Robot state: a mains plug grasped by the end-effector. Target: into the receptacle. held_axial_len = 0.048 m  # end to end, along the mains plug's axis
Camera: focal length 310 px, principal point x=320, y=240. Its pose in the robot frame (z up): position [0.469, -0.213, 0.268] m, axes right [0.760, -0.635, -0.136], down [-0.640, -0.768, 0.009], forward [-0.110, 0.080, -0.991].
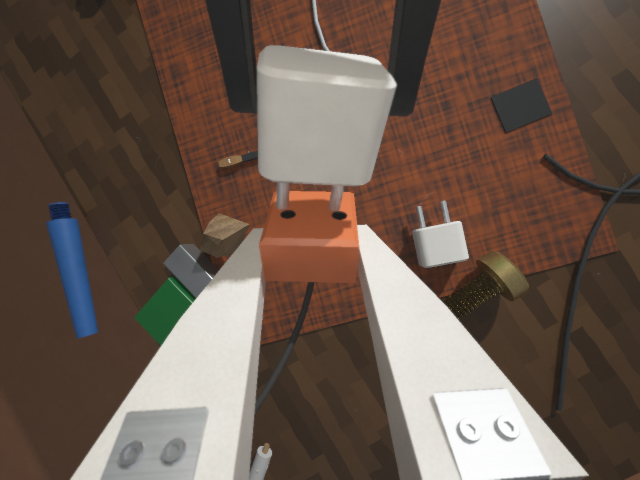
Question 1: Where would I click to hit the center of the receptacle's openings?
x=313, y=214

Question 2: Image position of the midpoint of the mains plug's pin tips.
x=308, y=207

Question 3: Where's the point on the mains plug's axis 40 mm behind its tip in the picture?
x=322, y=93

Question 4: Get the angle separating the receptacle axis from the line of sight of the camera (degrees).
55°

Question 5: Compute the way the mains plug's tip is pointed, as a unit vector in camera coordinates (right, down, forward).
[-0.12, 0.72, 0.68]

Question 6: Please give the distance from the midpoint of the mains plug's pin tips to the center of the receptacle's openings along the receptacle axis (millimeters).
2.7 mm

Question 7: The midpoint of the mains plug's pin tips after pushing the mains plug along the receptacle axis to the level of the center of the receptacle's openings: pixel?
x=308, y=214

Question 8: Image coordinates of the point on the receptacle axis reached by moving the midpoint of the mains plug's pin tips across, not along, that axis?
x=313, y=208

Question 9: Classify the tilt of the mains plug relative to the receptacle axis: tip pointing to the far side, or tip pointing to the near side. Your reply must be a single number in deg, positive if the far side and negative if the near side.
4

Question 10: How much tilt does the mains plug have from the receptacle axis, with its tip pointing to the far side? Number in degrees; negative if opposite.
4

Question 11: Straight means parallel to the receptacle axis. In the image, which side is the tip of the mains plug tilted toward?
Left

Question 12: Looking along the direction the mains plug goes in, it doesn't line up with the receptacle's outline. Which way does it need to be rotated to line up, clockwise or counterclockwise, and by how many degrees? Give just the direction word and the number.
clockwise 8

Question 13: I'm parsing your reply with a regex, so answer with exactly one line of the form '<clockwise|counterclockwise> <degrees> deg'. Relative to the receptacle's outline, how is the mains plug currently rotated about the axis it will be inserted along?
counterclockwise 8 deg

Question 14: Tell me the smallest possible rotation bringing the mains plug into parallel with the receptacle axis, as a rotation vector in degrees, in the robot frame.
[-5, -1, 6]

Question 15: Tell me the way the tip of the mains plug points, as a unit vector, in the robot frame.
[-0.63, -0.42, -0.65]

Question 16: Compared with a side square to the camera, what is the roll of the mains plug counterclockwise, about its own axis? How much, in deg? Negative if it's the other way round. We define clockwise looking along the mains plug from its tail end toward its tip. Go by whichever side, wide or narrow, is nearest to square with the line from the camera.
8

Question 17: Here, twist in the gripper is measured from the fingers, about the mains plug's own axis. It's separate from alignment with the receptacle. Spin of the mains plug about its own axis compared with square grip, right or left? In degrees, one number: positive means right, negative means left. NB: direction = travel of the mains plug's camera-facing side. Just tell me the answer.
9

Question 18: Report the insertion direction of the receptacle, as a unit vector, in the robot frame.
[-0.57, -0.54, -0.62]
